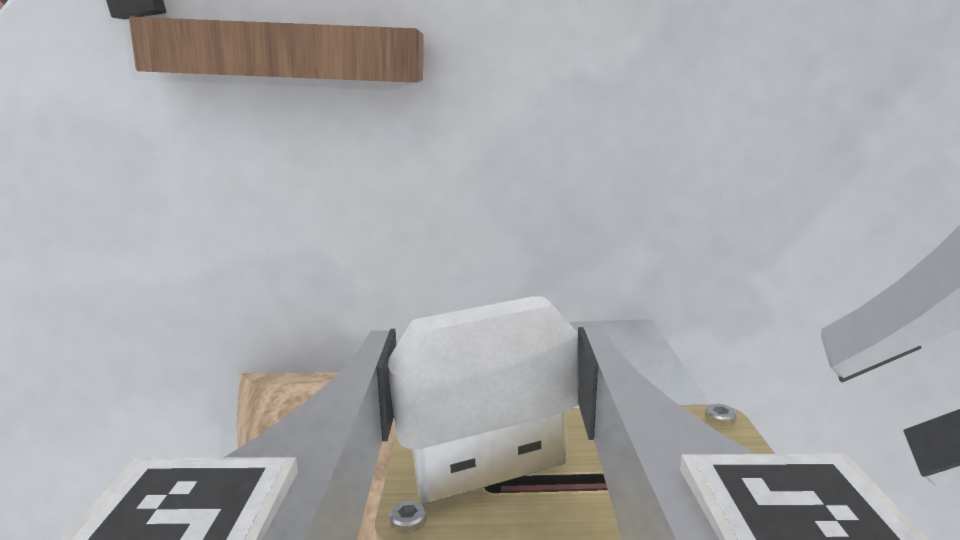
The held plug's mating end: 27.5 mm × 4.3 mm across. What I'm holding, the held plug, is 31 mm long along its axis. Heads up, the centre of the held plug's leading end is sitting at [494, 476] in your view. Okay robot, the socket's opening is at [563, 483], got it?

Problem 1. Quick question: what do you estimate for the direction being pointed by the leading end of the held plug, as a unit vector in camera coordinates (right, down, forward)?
[0.07, 0.95, 0.31]
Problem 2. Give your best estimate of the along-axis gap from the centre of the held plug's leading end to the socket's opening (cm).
0.2
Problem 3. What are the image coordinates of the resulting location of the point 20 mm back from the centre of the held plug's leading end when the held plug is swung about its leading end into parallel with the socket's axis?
[491, 374]
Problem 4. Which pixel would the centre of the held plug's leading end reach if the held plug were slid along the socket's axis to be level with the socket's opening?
[495, 485]
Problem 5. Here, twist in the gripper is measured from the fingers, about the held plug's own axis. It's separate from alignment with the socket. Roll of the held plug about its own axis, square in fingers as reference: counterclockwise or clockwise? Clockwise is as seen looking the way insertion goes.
Counterclockwise
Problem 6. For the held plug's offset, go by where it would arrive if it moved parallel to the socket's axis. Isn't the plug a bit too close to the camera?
Yes
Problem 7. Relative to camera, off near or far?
Near
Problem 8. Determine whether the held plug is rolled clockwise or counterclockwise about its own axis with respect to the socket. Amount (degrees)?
19.3° counterclockwise
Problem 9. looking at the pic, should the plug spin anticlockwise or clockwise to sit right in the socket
clockwise
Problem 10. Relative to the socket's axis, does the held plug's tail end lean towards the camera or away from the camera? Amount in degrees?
0.1° away
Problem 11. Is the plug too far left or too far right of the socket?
left
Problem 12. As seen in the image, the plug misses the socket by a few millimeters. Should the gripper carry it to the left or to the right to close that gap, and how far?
To the right, 12 mm
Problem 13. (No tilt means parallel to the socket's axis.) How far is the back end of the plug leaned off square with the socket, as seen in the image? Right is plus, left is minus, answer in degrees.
-2.1°
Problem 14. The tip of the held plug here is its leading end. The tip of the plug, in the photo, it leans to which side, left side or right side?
right
